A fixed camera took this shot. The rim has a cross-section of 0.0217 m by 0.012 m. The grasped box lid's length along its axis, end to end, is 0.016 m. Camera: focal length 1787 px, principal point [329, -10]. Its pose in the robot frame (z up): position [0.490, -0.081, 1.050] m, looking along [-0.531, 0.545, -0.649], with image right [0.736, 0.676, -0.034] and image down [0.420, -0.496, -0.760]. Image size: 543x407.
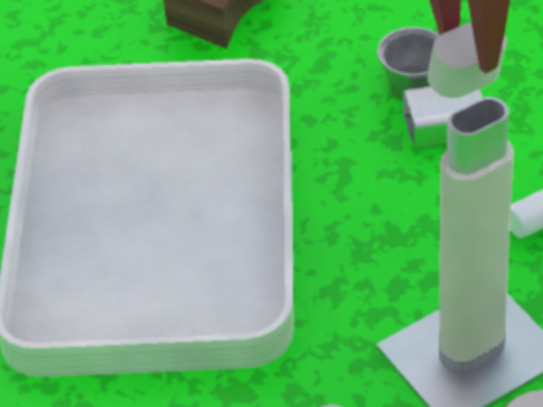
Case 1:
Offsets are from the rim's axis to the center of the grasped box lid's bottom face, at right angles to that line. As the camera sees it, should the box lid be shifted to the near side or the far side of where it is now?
the near side

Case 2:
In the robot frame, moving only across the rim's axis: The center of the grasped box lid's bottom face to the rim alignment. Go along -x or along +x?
+x

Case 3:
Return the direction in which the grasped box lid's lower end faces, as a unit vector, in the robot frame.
[-0.17, 0.01, -0.99]

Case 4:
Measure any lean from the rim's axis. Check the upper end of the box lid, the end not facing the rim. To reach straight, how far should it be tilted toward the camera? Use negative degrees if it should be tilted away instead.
-6°

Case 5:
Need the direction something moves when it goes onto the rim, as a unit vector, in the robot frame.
[0.00, 0.00, -1.00]

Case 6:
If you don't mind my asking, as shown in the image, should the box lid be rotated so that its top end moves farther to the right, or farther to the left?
Its top end should move 7° farther to the left.

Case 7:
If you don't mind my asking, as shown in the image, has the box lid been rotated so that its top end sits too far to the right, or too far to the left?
Its top end sits 7° too far to the right.

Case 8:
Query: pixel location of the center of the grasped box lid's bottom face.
[463, 74]

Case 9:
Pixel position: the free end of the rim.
[478, 115]

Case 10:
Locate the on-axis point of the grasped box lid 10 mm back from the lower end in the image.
[467, 55]

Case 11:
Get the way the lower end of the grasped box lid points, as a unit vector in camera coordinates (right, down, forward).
[-0.08, 0.67, 0.73]

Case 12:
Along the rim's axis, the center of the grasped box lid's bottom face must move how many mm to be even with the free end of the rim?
14 mm

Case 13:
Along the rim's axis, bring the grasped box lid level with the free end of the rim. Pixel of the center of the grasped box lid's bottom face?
[462, 106]
